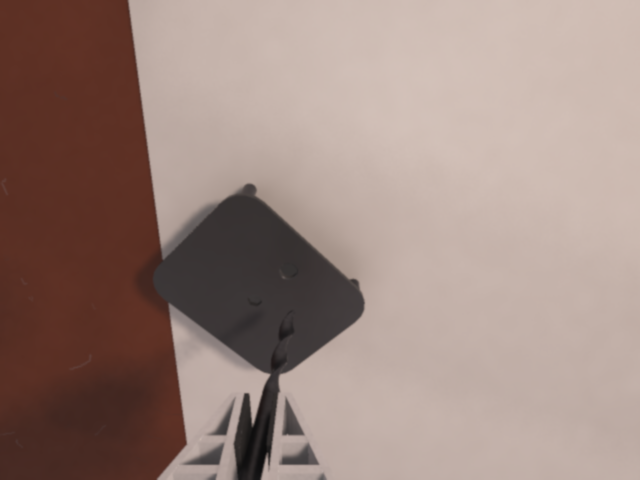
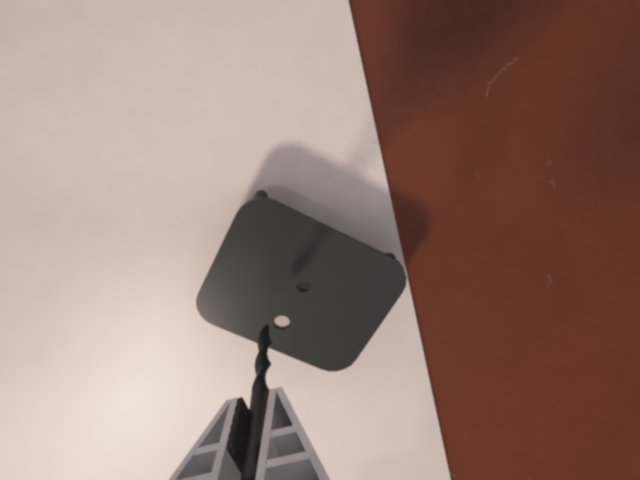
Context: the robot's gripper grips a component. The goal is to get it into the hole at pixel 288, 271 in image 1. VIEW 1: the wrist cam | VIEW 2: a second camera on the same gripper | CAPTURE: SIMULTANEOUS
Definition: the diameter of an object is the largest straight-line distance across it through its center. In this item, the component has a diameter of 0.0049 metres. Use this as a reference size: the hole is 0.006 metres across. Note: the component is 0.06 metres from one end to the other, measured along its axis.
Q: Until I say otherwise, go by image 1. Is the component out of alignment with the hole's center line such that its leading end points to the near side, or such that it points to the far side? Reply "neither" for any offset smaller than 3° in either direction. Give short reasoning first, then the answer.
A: If it were straight, the component would be seen about 37° from end-on
It's seen about 41° from end-on
Its rear end leans 41 - 37 = 4° to the far side, so its leading end points to the near side
So: near side
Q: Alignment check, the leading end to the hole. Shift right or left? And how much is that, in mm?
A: 3.1 mm left
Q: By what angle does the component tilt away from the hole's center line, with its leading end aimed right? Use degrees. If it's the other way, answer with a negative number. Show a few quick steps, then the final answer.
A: Leading end at [290, 314]
50 mm back along its center line: [255, 457]
If it were straight, that would be at [271, 449]
The difference has a component of 14.6 px left
At about 4.43 px/mm, that's 14.6 / 4.43 = 3.3 mm
Its rear end leans asin(3.3 / 50) = 4° that way, so its leading end points right
So: 4
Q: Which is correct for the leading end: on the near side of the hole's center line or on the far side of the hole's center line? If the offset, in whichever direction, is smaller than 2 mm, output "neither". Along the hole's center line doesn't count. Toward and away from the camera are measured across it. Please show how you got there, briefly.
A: Image 1: leading end at [290, 314], hole at [288, 271]
Image 2: leading end at [266, 330], hole at [281, 323]
Let g be the gap along the axis, d the offset away from image 1's camera, and s the offset to the right in image 1
s ≈ 3.1 mm
In image 1 it looks 13.9 mm out along the axis: 0.52 g + 0.86 d - 0.02 s = 13.9
In image 2 it looks 3.0 mm out along the axis: 0.57 g - 0.79 d + 0.22 s = 3.0
Solving: g = 14.5 mm, d = 7.5 mm
So: far side
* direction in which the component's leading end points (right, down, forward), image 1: [0.10, -0.50, 0.86]
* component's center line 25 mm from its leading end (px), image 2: [261, 377]
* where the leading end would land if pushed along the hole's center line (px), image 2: [269, 307]
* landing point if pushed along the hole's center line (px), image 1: [294, 290]
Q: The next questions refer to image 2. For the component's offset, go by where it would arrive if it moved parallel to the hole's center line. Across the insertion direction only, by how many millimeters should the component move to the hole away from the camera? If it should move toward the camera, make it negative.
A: +6.3 mm
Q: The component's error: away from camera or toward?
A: Toward the camera.
